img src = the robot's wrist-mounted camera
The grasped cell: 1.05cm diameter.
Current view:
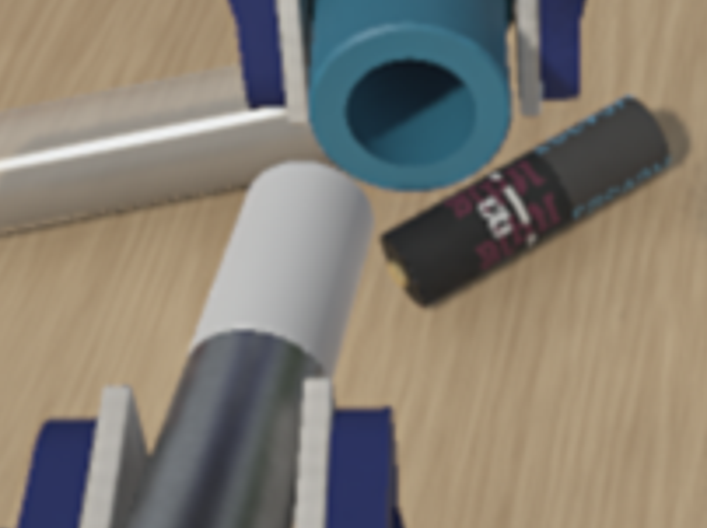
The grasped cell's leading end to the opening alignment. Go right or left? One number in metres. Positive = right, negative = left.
0.0081

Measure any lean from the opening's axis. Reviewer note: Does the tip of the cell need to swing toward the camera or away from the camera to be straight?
The tip needs to swing 2° toward the camera.

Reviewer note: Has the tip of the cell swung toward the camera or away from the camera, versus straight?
The tip has swung 2° away from the camera.

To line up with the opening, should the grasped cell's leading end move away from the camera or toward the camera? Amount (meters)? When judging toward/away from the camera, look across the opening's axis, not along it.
0.0014 m toward

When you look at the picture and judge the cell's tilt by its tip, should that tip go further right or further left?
The tip should go further left.

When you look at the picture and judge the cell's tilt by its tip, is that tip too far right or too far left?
The tip is too far right.
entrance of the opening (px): (411,113)
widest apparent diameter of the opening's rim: 131 px
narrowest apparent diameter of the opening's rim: 108 px
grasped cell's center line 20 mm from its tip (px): (260,370)
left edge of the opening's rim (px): (345,110)
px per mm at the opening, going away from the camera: 9.5
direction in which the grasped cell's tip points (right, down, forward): [0.05, -0.62, 0.78]
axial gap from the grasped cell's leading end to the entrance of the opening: 0.0130 m
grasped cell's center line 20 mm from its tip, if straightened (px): (299,379)
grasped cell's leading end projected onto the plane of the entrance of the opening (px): (317,122)
